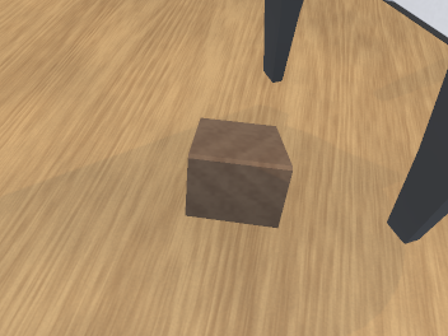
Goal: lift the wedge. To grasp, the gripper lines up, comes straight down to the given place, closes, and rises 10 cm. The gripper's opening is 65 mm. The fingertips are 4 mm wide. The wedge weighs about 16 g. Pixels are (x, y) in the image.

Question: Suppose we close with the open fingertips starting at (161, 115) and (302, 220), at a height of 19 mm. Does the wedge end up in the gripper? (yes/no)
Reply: no
